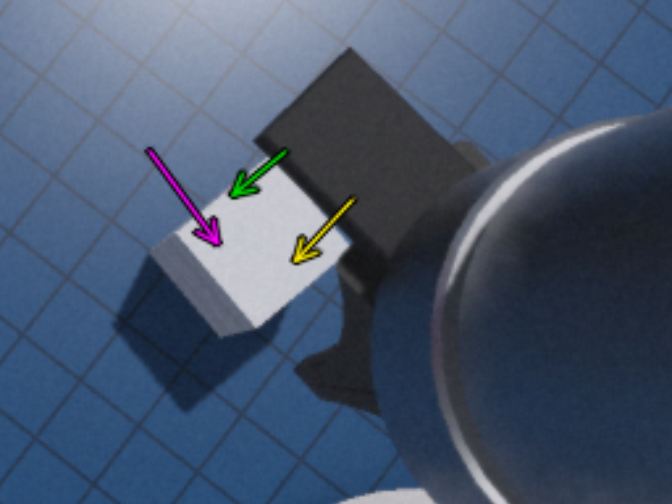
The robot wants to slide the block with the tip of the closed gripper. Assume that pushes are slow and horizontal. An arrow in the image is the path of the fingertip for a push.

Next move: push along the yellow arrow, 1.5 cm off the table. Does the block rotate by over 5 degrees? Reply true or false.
true
